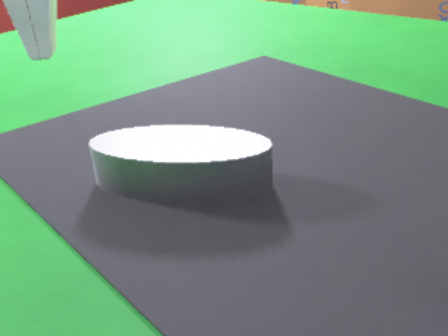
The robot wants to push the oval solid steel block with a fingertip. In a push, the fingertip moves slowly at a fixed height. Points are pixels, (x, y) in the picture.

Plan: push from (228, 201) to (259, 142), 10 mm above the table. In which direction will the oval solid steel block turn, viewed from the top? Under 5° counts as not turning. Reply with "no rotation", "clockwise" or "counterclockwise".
counterclockwise
